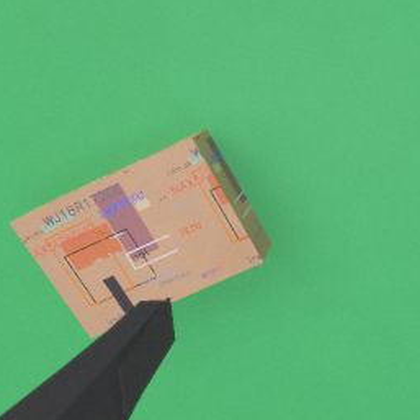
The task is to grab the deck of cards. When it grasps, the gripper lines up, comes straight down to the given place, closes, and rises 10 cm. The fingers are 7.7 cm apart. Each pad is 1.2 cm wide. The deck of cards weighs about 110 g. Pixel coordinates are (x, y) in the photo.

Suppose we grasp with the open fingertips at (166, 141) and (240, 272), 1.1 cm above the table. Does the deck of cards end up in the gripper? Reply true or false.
true
